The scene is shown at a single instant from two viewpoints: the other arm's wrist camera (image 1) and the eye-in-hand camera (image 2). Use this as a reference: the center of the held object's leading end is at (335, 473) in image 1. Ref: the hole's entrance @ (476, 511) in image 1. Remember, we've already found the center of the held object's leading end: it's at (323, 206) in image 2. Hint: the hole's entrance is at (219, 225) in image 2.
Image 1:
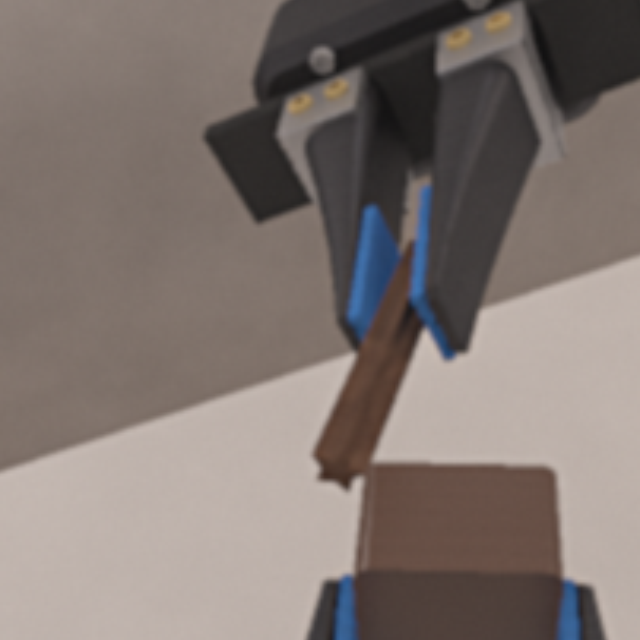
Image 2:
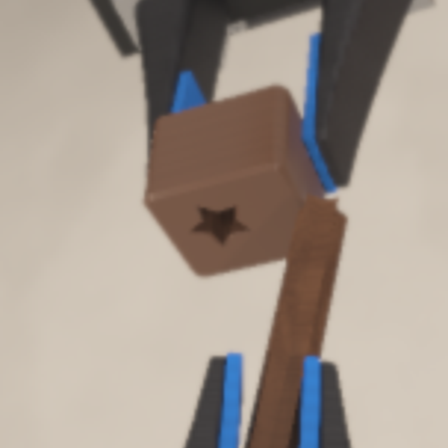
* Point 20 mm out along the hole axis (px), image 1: (477, 415)
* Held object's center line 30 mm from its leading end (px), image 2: (288, 372)
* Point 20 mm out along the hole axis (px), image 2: (211, 321)
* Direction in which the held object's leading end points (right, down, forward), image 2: [0.19, -0.85, 0.49]
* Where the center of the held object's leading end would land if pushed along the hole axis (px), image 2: (323, 187)
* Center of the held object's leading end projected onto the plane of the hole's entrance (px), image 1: (333, 494)
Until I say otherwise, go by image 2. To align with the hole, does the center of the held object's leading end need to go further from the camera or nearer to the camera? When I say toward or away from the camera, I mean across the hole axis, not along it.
Further
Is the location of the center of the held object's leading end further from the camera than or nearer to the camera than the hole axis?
Nearer
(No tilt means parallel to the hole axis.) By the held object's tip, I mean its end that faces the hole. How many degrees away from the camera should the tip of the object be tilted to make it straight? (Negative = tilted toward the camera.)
6°
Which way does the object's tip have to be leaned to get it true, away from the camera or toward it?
Away
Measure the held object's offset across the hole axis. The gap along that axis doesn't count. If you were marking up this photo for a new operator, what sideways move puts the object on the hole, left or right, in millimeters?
Left, 17 mm
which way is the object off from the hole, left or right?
right
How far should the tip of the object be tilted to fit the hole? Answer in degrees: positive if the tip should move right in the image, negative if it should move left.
-9°
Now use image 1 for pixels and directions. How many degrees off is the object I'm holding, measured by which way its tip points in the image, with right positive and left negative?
-11°
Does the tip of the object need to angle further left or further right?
Further right
